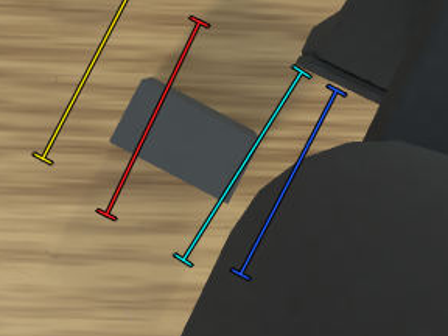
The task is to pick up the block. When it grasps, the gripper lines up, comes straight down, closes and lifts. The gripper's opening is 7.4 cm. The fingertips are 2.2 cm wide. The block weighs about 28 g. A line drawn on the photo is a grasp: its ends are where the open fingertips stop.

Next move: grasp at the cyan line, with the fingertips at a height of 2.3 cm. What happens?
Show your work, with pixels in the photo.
Open fingertips: (183, 260) and (301, 71)
Way in: clear.
The fingers overlap it by 1.0 cm from their tips.
Width at the pads: 2.2 cm
Once gripped, the pads press on it head-on.
Weight: about 28 g
Center of mass: (187, 135), 1.7 cm horizontally from the middle of where it's gripped
The pads can hold that.
Answer: It's held firmly, and lifts cleanly.
